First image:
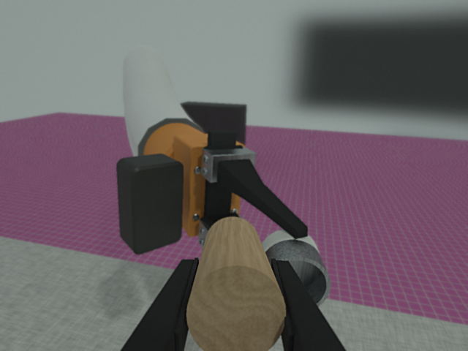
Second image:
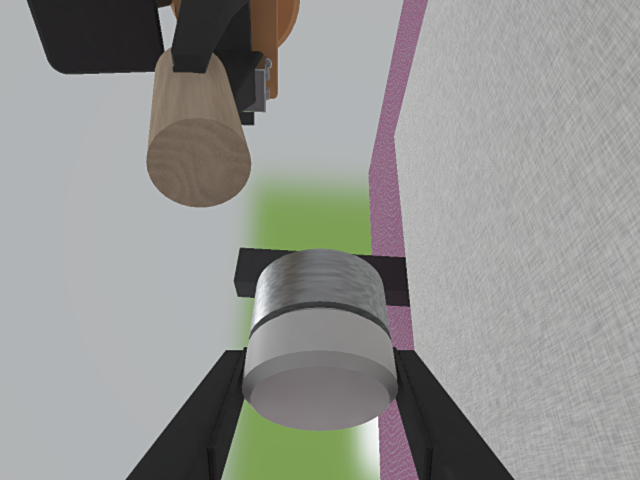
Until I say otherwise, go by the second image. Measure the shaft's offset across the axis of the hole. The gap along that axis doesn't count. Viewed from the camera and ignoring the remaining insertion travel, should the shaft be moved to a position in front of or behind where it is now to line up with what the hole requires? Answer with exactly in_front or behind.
behind

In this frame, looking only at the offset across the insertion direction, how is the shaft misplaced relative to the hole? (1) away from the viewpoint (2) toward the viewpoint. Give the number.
2

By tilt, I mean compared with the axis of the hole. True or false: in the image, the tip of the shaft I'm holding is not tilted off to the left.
True

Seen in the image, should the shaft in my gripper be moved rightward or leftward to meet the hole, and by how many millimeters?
Rightward, 27.1 mm

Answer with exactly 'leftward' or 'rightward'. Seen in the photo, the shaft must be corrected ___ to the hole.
rightward

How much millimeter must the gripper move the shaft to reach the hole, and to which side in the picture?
27.1 mm to the right

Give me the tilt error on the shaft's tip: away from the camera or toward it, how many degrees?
Toward the camera, 5°

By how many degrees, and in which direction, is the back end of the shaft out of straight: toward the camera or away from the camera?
5°, away from the camera

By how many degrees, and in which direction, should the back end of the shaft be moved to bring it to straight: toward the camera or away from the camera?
5°, toward the camera
